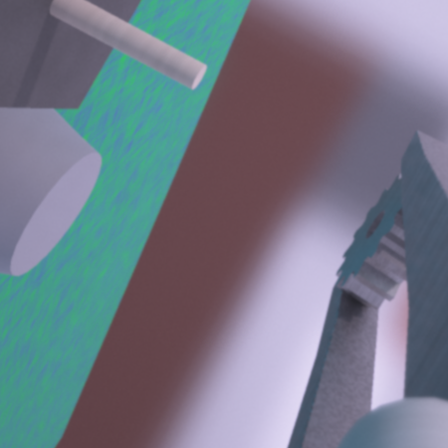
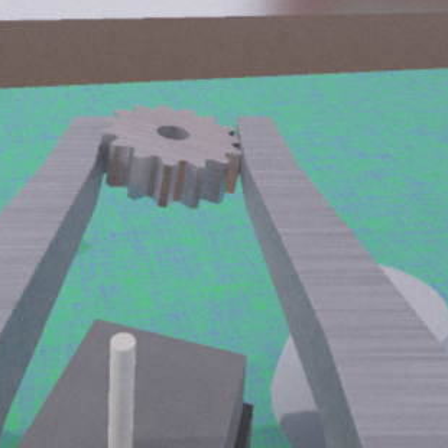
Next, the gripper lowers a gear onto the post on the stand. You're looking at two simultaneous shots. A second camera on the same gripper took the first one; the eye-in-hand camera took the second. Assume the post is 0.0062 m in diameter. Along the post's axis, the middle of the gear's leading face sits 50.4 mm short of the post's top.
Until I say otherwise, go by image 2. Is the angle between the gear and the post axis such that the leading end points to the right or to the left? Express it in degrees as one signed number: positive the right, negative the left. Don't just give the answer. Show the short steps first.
Leading end at (166, 170)
10 mm back along its center line: (173, 129)
If it were straight, that would be at (168, 128)
The difference has a component of 5.0 px to the right
At about 4.55 px/mm, that's 5.0 / 4.55 = 1.1 mm
Its rear end leans asin(1.1 / 10) = 6° that way, so its leading end points to the left
Answer: -6
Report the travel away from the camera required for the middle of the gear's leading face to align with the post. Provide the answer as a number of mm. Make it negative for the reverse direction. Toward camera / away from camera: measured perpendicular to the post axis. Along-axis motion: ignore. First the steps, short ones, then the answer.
Image 2: leading end at (166, 170), post at (123, 341)
Image 1: leading end at (375, 224), post at (199, 77)
Let g be the gap along the axis, d the offset away from image 2's camera, and s the offset to the right in image 2
s ≈ 8.9 mm
In image 2 it looks 33.9 mm out along the axis: 0.76 g + 0.65 d - 0.02 s = 33.9
In image 1 it looks 48.9 mm out along the axis: 0.98 g + 0.18 d + 0.07 s = 48.9
Solving: g = 50.5 mm, d = -6.6 mm
Answer: 6.6
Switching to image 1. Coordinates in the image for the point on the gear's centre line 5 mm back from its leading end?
(393, 236)
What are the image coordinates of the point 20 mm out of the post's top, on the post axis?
(279, 119)
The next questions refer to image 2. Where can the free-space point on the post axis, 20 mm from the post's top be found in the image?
(124, 271)
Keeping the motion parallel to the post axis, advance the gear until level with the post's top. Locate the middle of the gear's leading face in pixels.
(158, 361)
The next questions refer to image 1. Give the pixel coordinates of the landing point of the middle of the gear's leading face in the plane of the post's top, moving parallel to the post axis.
(172, 118)
